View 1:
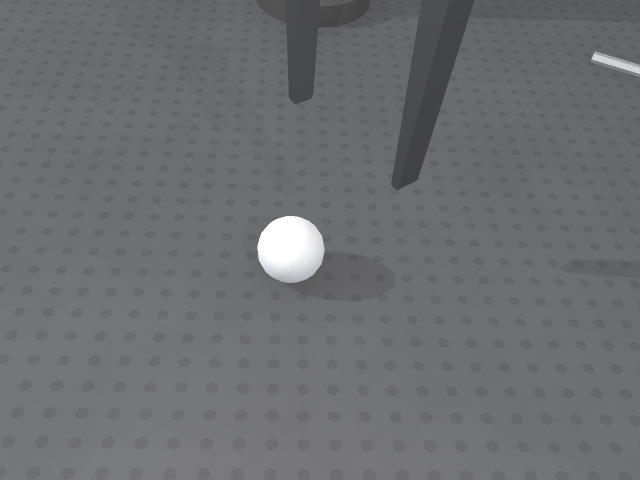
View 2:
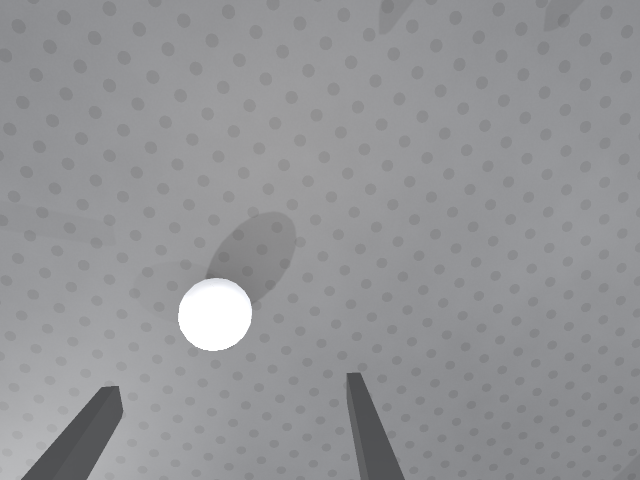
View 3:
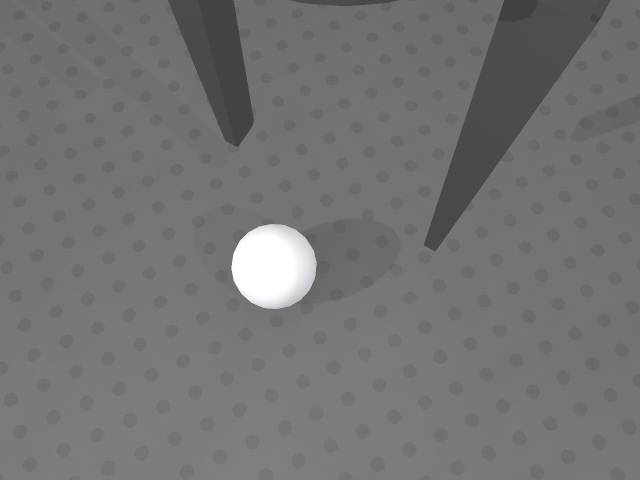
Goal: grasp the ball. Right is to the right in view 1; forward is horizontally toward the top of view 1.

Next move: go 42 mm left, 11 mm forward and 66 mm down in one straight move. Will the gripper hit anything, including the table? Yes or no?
No
